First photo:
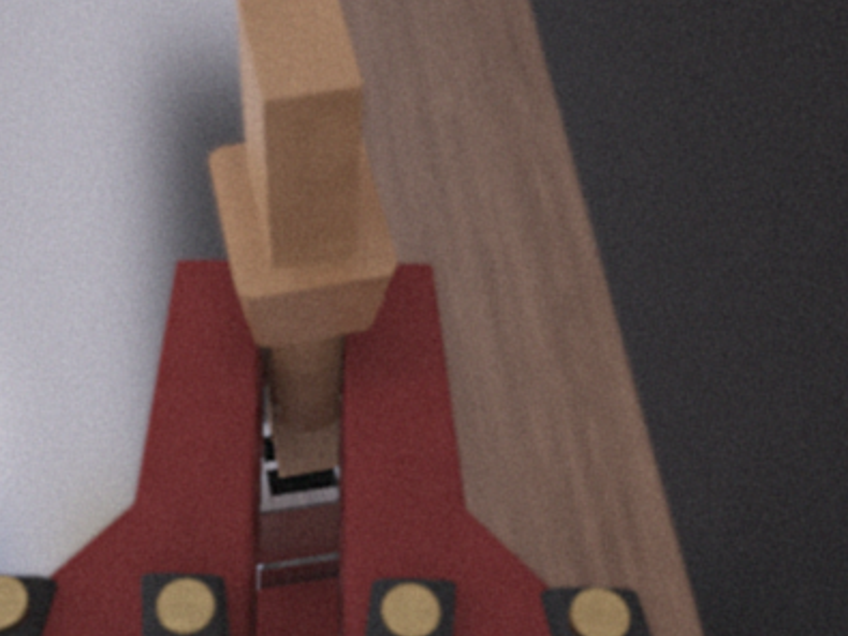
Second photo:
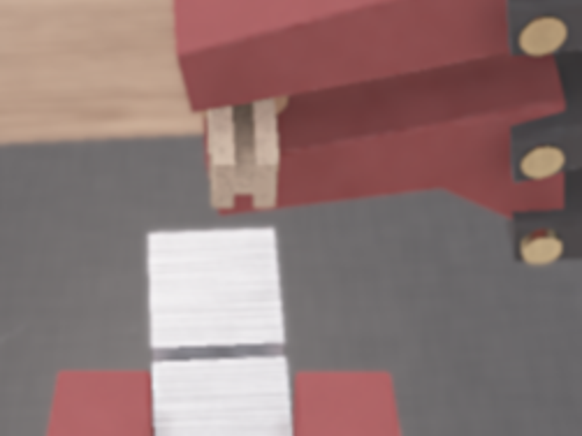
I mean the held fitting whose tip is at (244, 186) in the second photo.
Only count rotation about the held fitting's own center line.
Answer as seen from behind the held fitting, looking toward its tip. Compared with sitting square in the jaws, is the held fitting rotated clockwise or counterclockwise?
Counterclockwise
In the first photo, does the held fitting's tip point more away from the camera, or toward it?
Away
